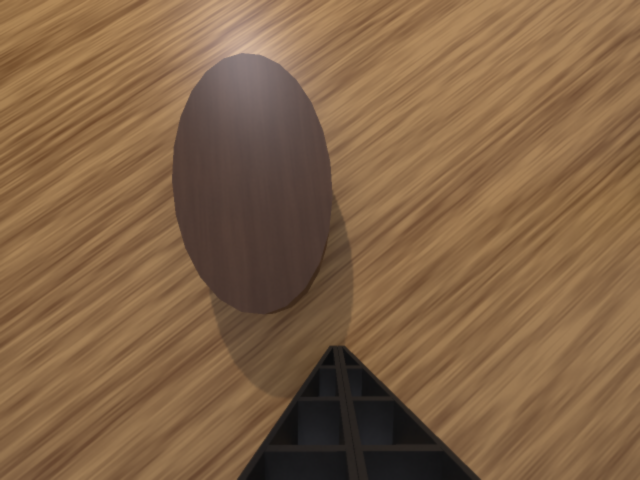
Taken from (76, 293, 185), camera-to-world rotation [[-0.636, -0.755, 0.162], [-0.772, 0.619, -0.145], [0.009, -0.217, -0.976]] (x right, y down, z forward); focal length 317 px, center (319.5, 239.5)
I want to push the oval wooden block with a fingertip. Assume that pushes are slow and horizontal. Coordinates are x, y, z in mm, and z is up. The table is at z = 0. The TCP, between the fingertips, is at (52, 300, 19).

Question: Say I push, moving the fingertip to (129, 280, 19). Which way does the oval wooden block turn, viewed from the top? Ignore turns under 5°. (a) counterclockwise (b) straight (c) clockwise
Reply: b

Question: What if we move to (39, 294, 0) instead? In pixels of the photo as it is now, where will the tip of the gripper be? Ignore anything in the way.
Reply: (358, 366)

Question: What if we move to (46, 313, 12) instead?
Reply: (323, 382)

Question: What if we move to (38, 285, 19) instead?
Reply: (378, 361)

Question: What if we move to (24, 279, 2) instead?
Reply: (398, 369)
